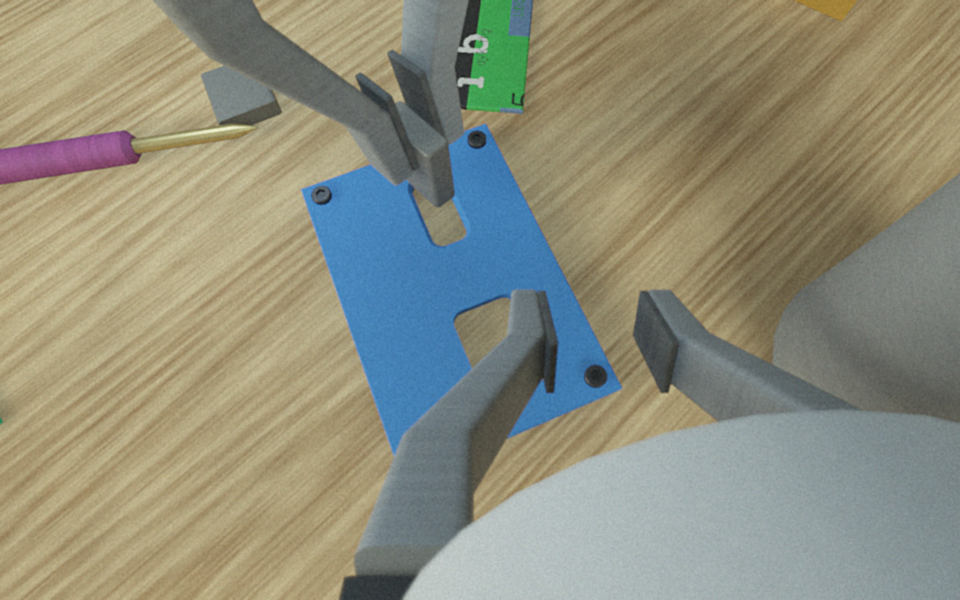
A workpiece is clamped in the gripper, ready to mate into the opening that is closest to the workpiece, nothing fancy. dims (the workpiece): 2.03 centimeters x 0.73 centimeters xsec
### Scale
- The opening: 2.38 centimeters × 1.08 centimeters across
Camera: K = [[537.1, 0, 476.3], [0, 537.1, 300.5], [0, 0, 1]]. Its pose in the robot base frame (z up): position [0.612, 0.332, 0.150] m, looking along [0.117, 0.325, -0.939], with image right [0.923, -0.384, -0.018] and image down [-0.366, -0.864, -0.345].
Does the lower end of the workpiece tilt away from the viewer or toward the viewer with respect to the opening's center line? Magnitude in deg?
Toward, 5.1°

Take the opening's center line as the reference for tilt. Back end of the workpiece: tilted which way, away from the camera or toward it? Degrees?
Away from the camera, 5.1°

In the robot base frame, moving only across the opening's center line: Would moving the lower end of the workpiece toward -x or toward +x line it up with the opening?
+x

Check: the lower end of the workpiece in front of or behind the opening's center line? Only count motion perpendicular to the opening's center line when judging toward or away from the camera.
Behind

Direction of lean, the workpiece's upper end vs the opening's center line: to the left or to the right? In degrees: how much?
Left, 0.6°

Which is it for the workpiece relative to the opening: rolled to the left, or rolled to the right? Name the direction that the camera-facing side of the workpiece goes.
Right

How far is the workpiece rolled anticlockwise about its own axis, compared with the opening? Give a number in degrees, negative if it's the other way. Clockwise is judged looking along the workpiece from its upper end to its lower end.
19.5

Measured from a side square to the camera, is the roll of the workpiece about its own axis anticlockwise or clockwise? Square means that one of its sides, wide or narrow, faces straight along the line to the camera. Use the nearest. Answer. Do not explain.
Anticlockwise

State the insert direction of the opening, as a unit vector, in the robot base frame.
[0.00, 0.00, -1.00]

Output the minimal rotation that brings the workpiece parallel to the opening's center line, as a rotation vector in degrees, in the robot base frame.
[5, -1, 0]

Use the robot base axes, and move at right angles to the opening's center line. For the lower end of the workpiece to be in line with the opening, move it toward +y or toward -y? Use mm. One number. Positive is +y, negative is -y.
-4

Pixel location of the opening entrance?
(438, 208)

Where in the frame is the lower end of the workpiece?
(424, 181)

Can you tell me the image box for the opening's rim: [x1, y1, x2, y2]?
[408, 171, 470, 247]

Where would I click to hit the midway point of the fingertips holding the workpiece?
(417, 147)

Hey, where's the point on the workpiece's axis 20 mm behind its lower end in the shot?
(414, 133)

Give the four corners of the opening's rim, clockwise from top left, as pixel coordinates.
(408, 183), (441, 171), (470, 234), (436, 247)

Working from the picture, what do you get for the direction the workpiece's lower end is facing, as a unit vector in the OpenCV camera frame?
[0.04, 0.42, 0.90]

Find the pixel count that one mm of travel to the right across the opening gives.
3.3

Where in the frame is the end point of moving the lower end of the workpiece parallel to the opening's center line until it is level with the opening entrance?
(428, 199)
